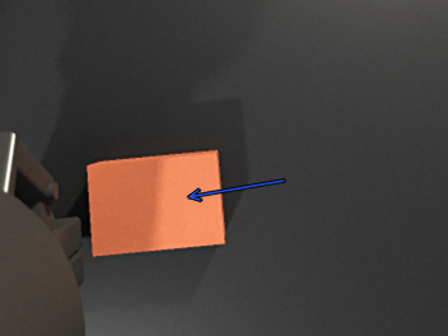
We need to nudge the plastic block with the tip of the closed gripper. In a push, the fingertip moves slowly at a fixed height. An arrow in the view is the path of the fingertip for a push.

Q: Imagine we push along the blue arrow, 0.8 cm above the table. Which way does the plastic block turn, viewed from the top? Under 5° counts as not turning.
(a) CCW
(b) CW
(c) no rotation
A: c
